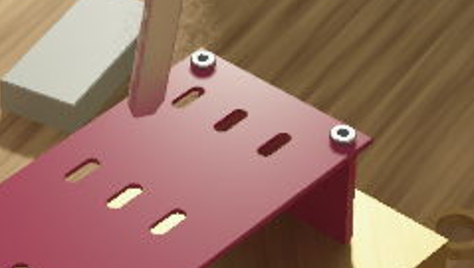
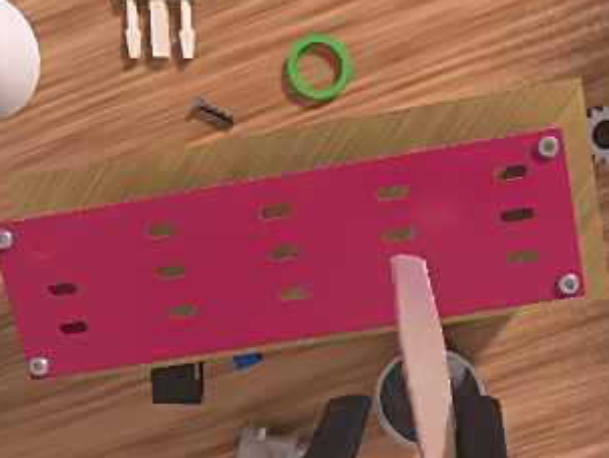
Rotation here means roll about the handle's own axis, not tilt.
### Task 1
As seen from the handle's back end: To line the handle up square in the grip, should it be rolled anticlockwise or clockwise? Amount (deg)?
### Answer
10 deg anticlockwise
